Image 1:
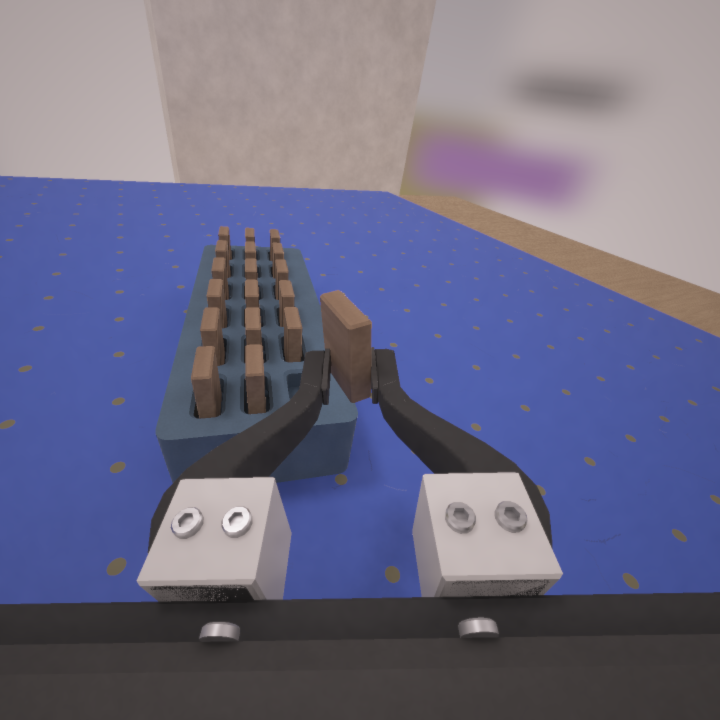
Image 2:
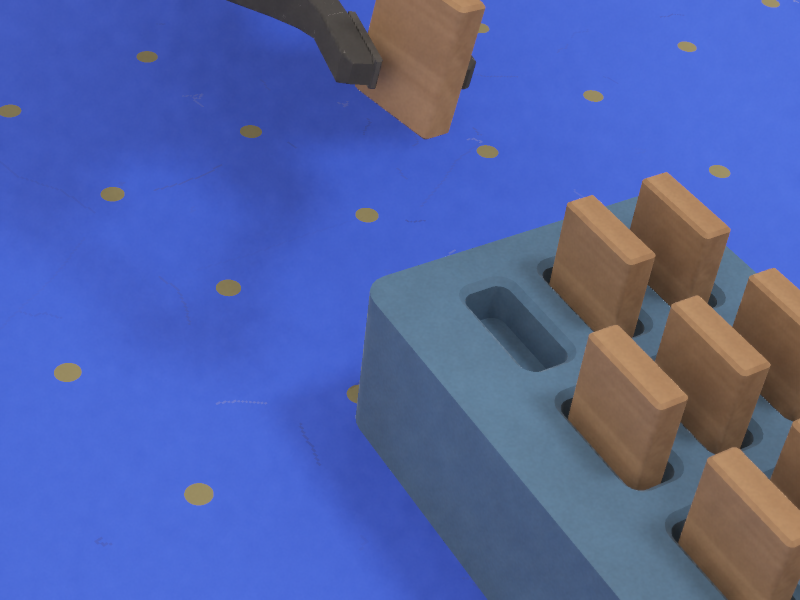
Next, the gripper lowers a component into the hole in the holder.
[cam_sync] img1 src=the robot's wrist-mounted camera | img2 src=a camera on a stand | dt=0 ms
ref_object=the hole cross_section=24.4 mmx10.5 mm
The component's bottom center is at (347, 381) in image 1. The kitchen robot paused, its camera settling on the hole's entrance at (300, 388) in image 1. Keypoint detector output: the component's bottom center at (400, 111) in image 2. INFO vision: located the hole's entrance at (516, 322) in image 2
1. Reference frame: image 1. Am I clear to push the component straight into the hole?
Not yet. Swing the component's rear end 8.7° to the right, pivoting on its bottom. Roll it 11.6° clockwise, as seen from its rear end. Shift the component 18 mm to the left and 30 mm further from the camera. Then slide it straight in.

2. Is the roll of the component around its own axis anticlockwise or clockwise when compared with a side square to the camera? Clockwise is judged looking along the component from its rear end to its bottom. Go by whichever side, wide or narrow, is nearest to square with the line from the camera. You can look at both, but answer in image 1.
anticlockwise

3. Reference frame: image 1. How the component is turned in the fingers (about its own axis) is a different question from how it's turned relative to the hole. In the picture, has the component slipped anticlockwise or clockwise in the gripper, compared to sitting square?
anticlockwise

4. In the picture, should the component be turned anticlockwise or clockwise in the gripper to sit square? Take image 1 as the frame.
clockwise
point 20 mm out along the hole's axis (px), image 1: (301, 351)
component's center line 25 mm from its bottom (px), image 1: (344, 315)
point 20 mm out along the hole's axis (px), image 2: (532, 243)
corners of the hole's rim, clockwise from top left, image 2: (460, 292), (504, 277), (574, 353), (530, 370)
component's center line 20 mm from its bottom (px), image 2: (425, 18)
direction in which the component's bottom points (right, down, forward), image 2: [-0.23, 0.78, 0.59]
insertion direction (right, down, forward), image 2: [-0.10, 0.75, 0.66]
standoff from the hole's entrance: 31 mm
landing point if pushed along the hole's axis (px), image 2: (385, 237)
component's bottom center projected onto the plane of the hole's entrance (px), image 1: (338, 443)

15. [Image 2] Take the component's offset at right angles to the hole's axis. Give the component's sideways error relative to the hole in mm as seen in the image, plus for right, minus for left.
-29 mm

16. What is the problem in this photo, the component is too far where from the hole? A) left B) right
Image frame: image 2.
A
